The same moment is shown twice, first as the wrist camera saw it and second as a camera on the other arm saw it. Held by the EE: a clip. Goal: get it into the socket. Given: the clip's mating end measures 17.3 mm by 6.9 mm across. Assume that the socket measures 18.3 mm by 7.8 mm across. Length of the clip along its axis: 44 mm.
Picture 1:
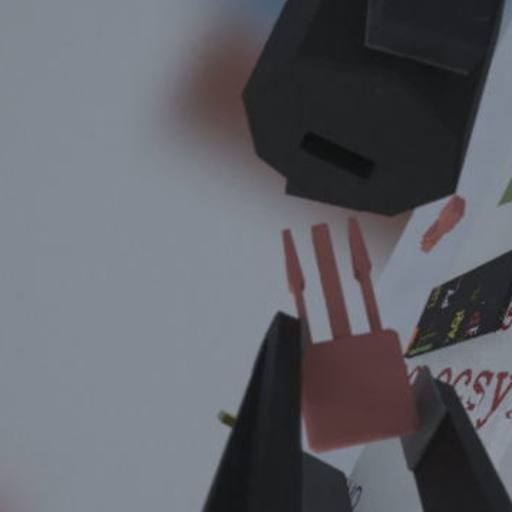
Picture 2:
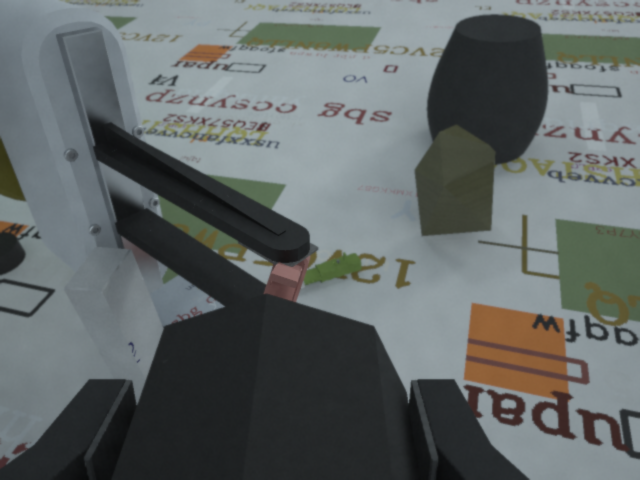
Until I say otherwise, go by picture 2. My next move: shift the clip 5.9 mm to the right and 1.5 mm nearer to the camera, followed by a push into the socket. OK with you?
No. Swing the clip's back end 3° to the left and 30° nearer to the camera, pivoting on its tip. Roll it 18° clockwise, as seen from its back end. Then make that move, and guide it straight in.
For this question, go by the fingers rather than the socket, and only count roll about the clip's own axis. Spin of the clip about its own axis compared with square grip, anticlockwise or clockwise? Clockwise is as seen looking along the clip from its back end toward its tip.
Anticlockwise
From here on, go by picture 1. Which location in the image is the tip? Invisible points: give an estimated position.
(319, 229)
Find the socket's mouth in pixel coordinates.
(338, 156)
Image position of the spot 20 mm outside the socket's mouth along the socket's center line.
(312, 226)
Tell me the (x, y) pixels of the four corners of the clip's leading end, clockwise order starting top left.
(281, 230), (356, 215), (355, 228), (283, 242)
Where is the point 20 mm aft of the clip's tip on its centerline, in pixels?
(338, 320)
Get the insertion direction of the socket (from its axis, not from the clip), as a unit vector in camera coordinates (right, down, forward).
[0.31, -0.84, 0.45]
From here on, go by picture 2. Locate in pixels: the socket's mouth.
(295, 384)
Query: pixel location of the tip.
(274, 307)
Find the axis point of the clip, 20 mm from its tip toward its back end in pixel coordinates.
(281, 291)
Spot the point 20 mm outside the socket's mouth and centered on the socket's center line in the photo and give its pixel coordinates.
(298, 315)
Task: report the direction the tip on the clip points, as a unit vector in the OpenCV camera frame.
[-0.01, 0.09, -1.00]
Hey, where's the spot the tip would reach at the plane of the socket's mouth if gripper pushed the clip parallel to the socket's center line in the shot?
(266, 387)
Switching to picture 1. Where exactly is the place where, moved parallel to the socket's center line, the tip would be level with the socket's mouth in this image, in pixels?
(350, 143)
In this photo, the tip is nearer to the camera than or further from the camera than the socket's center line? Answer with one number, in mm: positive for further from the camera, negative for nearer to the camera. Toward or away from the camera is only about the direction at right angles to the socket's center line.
-5.9
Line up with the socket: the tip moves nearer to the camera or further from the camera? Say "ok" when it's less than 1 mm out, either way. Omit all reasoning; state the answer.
Further
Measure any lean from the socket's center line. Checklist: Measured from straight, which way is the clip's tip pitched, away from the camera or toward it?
The tip is pitched 5° toward the camera.
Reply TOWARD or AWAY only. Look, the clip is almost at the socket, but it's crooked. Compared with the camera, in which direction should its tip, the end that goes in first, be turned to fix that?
AWAY
